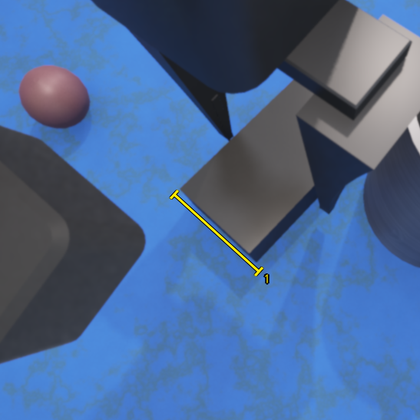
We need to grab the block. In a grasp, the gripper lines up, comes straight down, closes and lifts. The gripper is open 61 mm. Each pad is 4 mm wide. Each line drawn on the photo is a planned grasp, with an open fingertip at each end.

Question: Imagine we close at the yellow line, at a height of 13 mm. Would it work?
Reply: No.
